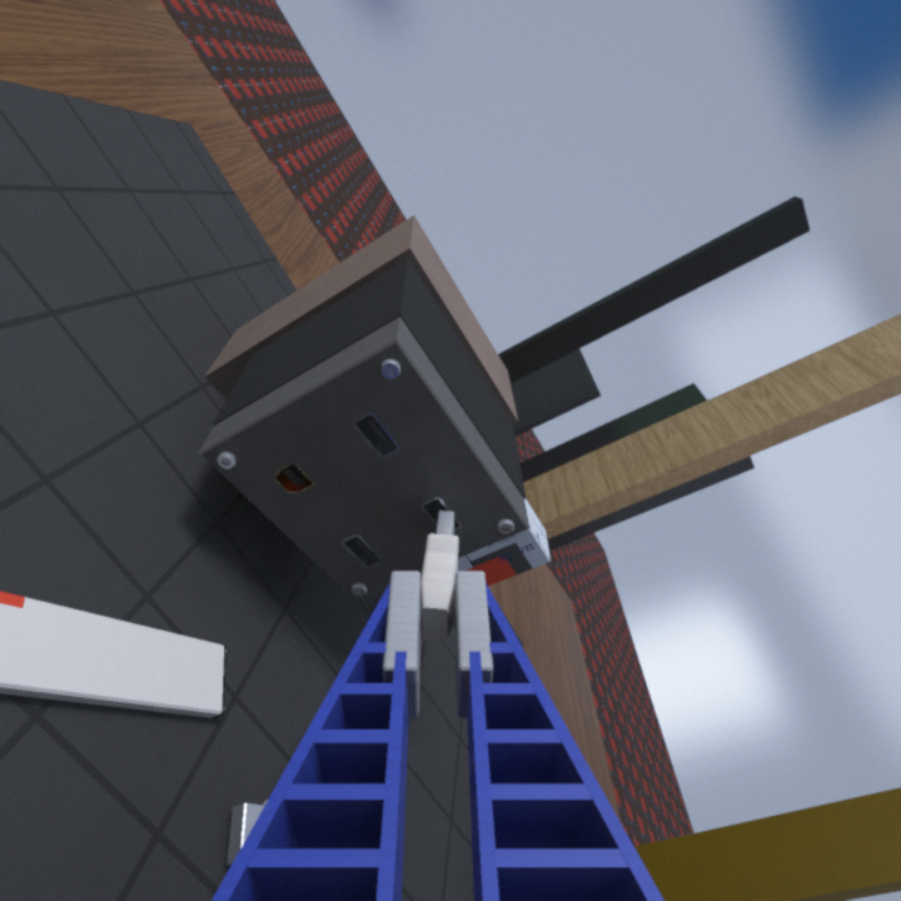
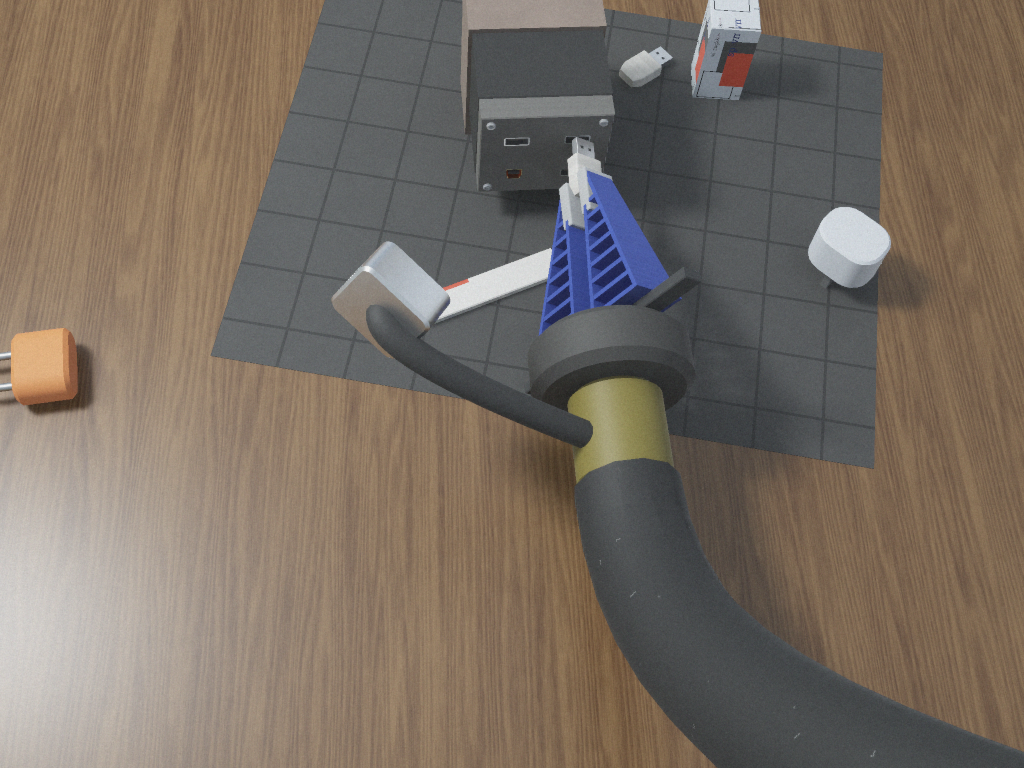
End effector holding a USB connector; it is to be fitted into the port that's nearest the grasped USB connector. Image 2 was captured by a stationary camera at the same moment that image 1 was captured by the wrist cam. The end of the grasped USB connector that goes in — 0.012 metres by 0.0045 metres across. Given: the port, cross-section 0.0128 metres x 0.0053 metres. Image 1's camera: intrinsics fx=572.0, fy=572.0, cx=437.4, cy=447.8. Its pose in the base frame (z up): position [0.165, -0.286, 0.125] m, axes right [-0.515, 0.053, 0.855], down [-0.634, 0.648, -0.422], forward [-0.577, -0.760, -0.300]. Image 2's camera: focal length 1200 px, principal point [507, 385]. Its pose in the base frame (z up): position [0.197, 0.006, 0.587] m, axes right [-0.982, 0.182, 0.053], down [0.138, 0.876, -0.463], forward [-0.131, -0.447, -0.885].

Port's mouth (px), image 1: [441, 516]
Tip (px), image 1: [446, 525]
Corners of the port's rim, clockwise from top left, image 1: [422, 505], [438, 498], [460, 526], [445, 533]
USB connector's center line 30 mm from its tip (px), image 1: [436, 608]
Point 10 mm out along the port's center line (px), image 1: [441, 540]
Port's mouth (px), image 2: [577, 139]
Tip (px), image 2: [582, 141]
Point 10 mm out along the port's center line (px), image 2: [579, 154]
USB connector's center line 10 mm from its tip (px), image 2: [583, 157]
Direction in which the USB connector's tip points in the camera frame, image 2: [-0.04, -0.92, 0.38]
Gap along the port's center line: 1.5 mm
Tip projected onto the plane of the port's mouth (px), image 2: [582, 139]
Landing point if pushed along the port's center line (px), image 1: [446, 522]
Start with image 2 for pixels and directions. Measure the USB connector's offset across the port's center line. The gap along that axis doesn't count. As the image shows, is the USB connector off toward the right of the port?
Yes
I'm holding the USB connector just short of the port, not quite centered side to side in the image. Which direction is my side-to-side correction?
Leftward.
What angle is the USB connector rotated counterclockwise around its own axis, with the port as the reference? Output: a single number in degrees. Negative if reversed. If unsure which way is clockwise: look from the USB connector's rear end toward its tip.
-31.2
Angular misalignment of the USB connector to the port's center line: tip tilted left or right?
Right
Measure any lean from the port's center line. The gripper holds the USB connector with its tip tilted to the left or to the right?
The tip is tilted to the right.
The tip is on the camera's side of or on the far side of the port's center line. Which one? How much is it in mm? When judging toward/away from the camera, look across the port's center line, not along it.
Far side, 0.5 mm
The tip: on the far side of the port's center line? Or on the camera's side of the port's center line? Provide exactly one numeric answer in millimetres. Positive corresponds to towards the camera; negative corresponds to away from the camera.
-0.5
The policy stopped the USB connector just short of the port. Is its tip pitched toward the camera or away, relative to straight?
Its tip is pitched toward the camera.
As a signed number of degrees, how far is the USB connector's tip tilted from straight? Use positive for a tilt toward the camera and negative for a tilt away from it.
+4.6°
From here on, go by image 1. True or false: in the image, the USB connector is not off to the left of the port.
True
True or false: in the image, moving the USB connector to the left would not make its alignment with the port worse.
True
